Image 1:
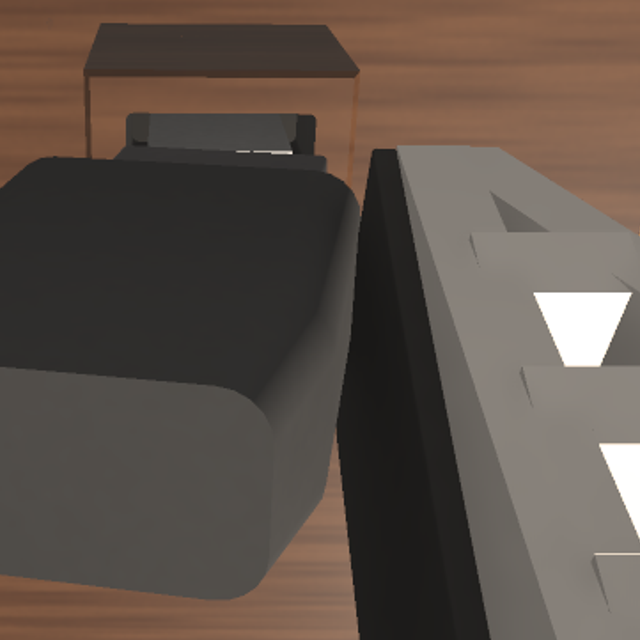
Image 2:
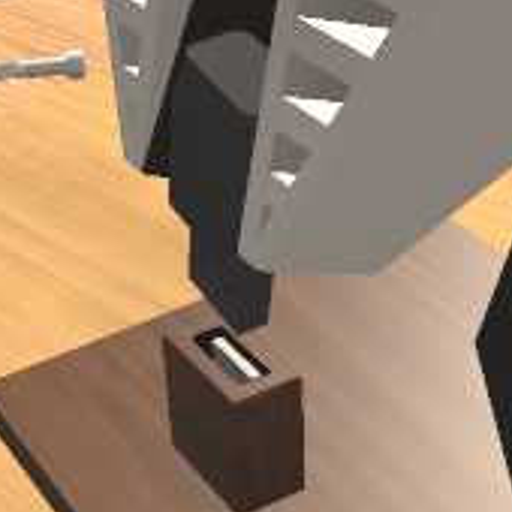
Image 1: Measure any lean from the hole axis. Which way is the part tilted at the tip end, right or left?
Right
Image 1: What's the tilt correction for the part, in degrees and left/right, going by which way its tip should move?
11° left
